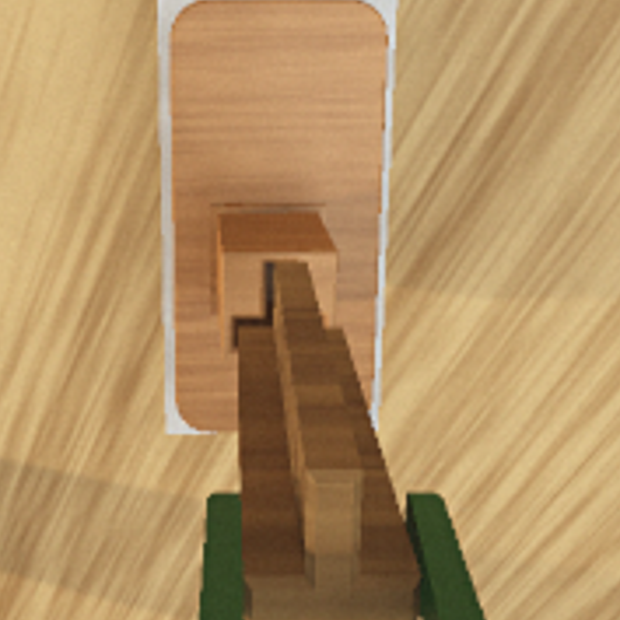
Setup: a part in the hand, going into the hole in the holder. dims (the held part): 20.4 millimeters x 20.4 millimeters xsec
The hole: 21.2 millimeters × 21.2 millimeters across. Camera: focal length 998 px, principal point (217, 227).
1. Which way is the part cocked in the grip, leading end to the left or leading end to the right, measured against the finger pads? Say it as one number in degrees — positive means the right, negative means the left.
1
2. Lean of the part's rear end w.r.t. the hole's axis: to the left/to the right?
Left
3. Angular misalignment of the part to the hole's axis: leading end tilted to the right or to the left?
Right
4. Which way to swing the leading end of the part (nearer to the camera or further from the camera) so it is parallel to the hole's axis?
Nearer
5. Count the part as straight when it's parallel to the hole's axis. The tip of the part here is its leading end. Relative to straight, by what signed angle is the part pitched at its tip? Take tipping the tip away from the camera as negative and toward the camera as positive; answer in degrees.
-2°
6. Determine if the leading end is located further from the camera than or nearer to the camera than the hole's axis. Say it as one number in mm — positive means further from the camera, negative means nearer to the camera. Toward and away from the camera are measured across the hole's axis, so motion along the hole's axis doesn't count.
-11
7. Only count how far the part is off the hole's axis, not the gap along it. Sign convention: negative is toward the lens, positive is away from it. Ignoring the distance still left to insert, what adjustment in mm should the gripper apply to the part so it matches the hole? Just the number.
11
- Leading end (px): (289, 310)
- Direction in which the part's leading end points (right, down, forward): [0.01, -0.24, 0.97]
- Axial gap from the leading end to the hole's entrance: 33 mm
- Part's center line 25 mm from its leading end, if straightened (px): (304, 362)
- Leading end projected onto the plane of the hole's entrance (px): (275, 259)
